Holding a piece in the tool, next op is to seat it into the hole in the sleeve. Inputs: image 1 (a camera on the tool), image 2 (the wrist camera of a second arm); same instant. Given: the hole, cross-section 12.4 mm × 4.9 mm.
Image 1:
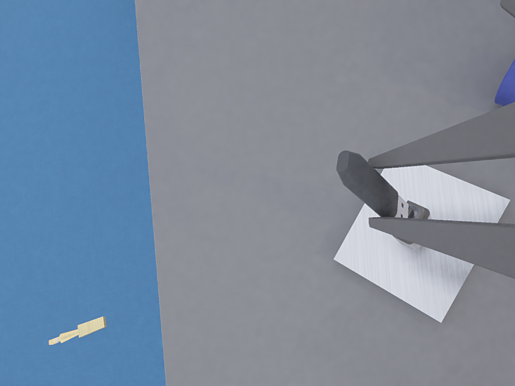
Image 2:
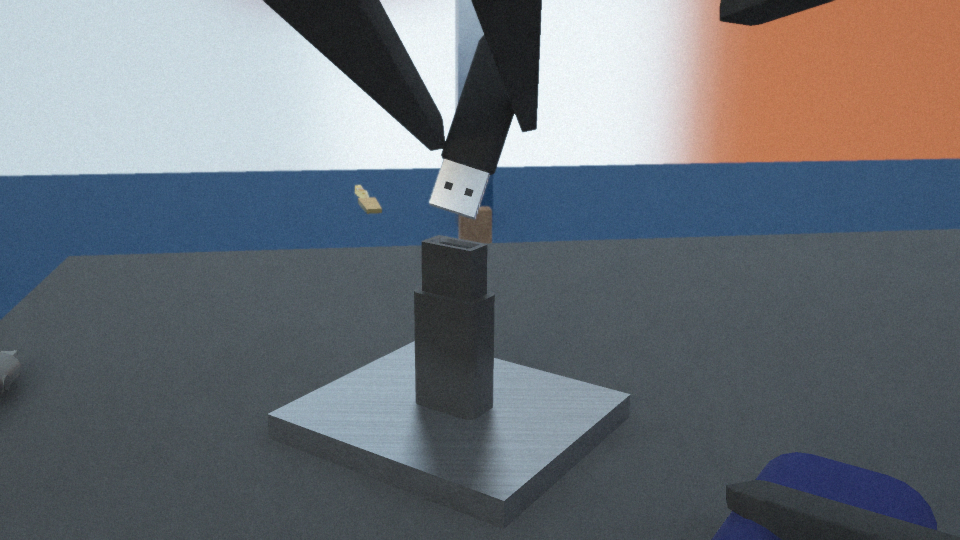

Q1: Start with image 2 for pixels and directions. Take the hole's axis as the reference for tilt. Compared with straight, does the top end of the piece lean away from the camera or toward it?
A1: away

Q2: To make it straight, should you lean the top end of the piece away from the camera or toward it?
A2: toward

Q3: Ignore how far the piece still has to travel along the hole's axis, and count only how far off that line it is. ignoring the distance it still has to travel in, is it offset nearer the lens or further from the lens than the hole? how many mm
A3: further from the lens, 1.2 mm

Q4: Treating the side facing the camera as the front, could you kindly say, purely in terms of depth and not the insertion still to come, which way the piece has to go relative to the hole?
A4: Toward the front

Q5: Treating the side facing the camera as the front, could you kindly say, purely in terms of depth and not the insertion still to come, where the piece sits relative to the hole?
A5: Behind it

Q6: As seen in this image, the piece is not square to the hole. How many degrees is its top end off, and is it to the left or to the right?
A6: 18 degrees, to the right

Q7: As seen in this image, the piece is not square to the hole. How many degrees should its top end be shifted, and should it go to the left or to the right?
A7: 18 degrees, to the left

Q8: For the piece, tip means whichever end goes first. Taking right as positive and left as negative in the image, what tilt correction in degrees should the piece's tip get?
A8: 18°
